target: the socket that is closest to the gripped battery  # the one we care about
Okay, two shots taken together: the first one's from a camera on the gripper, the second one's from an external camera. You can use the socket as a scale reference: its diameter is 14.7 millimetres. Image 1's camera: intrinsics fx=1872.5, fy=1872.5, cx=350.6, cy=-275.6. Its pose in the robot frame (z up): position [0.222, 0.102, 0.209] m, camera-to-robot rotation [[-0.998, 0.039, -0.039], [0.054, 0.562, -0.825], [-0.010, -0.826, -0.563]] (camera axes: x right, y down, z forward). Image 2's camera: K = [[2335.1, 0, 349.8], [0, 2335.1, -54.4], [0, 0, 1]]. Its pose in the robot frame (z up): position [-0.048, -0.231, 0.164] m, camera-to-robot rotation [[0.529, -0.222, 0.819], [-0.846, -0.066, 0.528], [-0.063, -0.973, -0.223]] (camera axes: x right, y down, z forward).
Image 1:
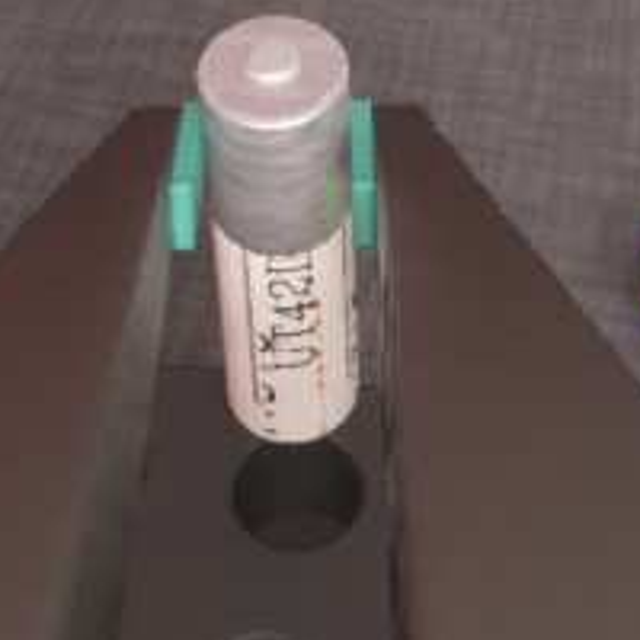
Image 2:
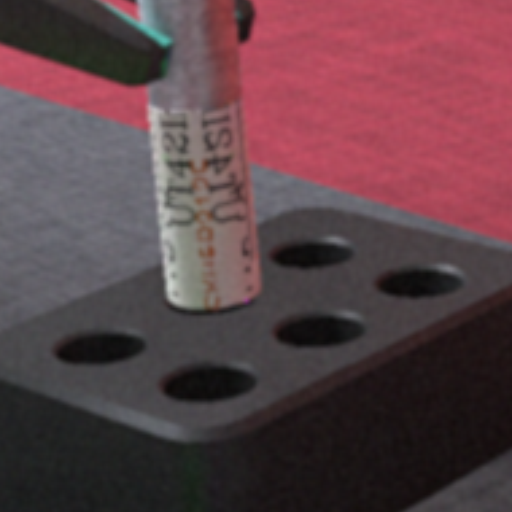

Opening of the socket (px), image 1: (297, 485)
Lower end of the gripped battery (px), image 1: (293, 386)
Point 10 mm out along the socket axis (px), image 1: (295, 431)
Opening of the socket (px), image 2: (209, 381)
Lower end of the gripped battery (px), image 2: (215, 294)
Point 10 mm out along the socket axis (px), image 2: (204, 320)
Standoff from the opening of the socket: 14.8 mm
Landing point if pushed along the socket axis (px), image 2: (222, 383)
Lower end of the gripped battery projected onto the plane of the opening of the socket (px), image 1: (296, 467)
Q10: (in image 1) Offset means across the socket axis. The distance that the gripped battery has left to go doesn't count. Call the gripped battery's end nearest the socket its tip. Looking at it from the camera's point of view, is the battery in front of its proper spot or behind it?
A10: behind
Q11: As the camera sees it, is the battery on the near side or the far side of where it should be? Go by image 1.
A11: the far side
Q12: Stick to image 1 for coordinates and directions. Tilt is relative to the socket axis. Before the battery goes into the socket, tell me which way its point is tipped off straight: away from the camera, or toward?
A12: Away
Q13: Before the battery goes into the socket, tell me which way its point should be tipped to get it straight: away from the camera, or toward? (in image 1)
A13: Toward
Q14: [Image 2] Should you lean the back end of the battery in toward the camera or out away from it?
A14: toward
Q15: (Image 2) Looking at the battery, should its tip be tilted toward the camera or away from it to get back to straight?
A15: away
